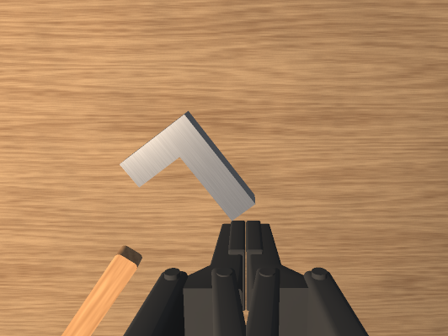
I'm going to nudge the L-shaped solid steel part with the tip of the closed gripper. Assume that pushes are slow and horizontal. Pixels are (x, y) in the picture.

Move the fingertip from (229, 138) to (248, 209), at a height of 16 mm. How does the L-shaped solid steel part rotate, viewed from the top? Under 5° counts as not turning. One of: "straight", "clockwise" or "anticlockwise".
clockwise
